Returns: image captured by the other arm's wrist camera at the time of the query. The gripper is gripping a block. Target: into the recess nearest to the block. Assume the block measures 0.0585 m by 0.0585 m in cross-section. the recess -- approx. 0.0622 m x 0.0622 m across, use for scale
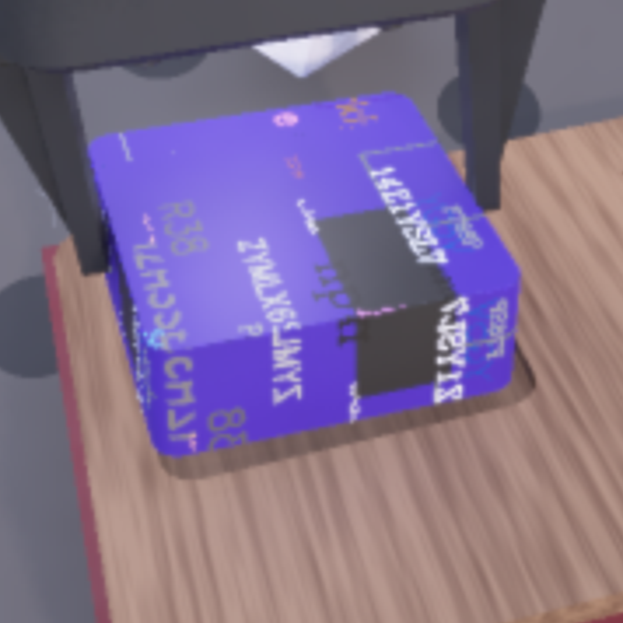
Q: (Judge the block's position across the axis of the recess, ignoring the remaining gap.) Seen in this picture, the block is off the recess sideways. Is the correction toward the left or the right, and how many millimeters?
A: Toward the right, 3.4 mm
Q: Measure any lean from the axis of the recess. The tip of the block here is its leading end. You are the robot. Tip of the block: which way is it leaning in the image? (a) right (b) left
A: b
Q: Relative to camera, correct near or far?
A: Far
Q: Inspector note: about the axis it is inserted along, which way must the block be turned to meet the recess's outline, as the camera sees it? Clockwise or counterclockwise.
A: clockwise
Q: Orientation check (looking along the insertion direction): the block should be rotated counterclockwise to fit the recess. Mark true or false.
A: False
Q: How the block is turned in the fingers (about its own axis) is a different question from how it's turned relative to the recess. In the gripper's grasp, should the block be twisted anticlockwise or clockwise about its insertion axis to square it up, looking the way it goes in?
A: Clockwise
